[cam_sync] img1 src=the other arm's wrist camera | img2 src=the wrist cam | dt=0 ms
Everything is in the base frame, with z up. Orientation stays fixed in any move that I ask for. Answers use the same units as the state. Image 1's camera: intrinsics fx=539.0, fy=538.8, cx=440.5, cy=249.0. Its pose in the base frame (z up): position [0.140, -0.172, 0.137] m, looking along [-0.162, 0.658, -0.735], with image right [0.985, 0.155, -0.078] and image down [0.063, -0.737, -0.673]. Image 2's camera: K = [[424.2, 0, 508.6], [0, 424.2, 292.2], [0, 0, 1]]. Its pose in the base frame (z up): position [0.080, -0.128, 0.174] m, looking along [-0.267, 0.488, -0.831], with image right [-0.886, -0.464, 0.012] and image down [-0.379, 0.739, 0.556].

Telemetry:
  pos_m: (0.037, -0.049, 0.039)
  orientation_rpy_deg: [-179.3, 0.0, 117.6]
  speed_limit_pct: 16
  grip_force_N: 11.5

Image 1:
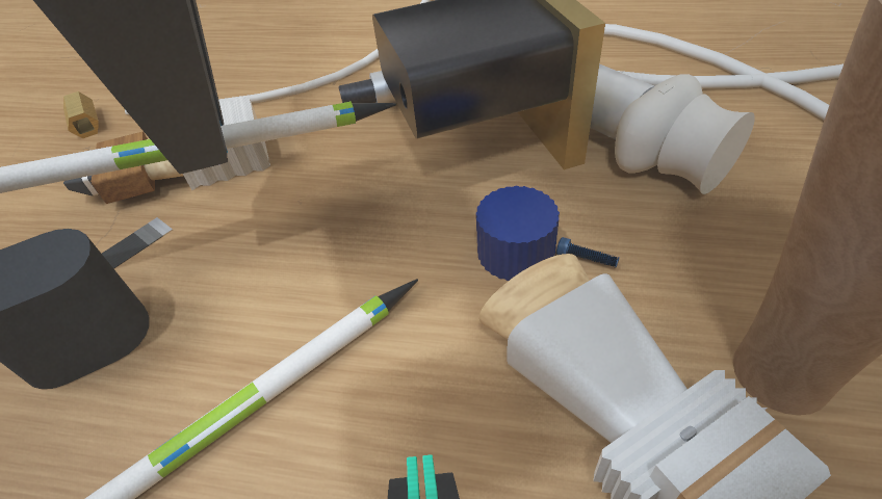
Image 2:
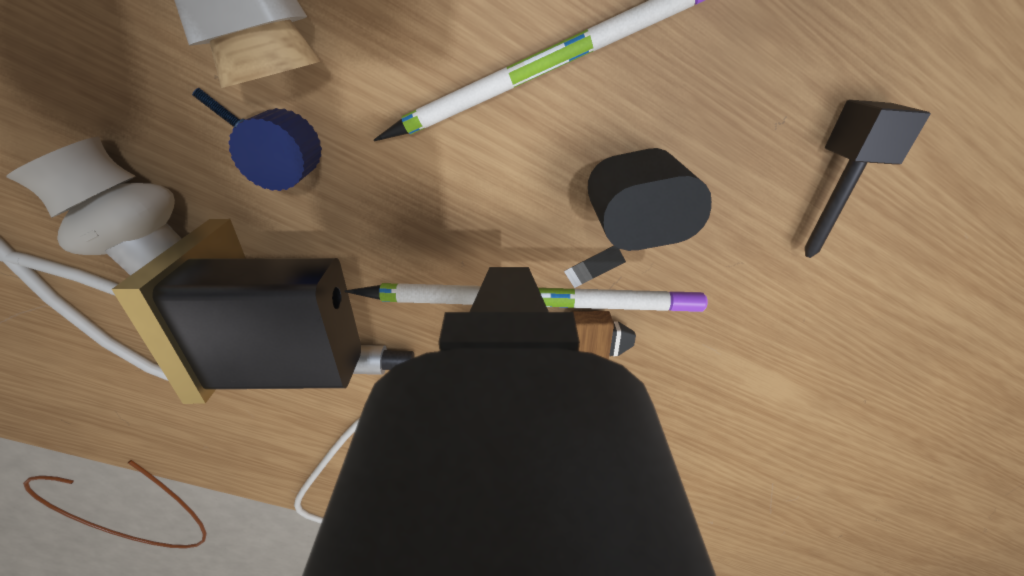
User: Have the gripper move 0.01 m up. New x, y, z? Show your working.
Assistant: Now at (0.037, -0.049, 0.039)
Move by (0.000, 0.000, 0.010)
x: 0.037 + 0.000 = 0.037
y: -0.049 + 0.000 = -0.049
z: 0.039 + 0.010 = 0.049
Final answer: (0.037, -0.049, 0.049)
